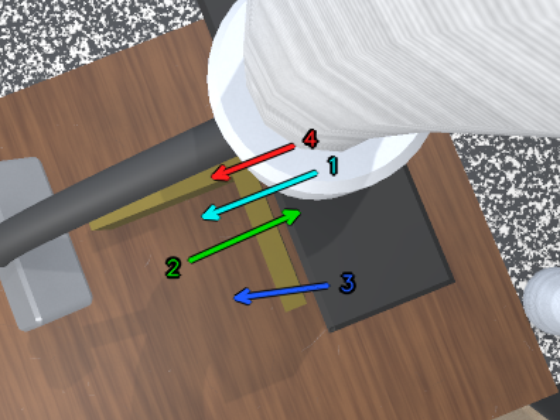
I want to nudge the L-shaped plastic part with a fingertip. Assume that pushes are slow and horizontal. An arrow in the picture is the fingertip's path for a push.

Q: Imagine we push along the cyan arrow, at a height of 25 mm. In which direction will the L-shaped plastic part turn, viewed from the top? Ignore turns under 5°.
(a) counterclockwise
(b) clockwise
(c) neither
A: c
